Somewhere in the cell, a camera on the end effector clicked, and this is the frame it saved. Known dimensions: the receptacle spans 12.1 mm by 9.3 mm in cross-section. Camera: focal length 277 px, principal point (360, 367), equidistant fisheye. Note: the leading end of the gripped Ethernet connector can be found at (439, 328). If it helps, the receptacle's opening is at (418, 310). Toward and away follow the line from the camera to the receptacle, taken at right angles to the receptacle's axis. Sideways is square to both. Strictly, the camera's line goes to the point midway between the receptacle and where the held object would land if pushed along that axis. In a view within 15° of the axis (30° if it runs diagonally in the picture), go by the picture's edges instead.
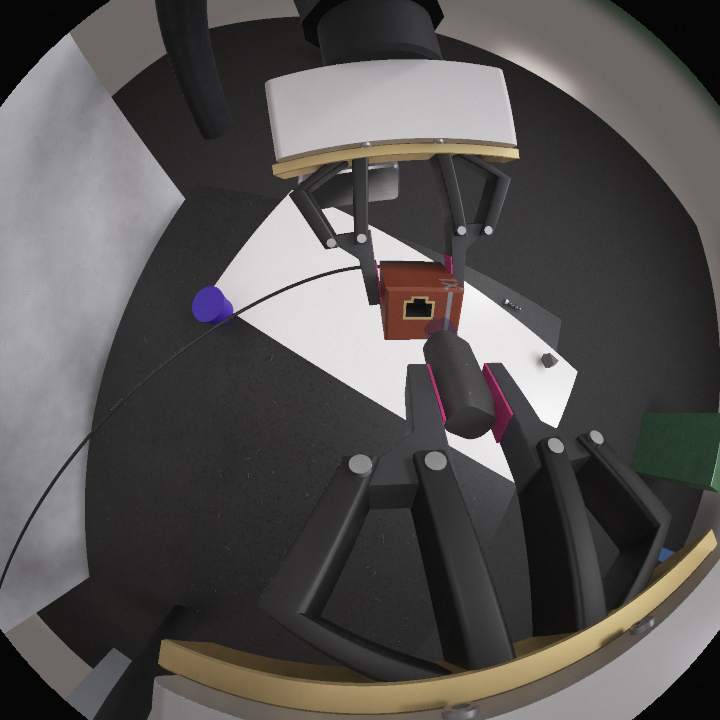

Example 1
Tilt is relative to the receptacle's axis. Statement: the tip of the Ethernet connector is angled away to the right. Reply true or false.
true
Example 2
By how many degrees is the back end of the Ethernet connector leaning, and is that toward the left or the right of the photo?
3°, toward the left.
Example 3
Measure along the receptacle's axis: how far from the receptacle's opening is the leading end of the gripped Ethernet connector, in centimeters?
1.78 cm
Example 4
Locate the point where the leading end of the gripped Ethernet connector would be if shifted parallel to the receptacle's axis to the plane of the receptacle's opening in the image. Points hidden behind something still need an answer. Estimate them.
(430, 309)
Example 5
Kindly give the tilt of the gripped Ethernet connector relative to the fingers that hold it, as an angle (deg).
3°
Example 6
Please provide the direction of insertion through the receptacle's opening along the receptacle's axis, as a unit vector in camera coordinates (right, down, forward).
[0.00, -0.61, 0.80]
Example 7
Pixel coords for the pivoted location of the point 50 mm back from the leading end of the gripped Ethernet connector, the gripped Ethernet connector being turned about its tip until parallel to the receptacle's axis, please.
(478, 420)
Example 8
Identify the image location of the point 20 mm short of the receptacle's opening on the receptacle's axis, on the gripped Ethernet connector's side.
(427, 331)
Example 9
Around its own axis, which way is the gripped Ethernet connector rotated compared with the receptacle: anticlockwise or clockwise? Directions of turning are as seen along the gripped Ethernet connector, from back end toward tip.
clockwise
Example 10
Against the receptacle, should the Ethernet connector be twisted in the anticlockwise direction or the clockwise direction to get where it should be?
anticlockwise
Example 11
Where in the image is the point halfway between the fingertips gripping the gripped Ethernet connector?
(454, 378)
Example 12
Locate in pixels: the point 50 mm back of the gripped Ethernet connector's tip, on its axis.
(469, 421)
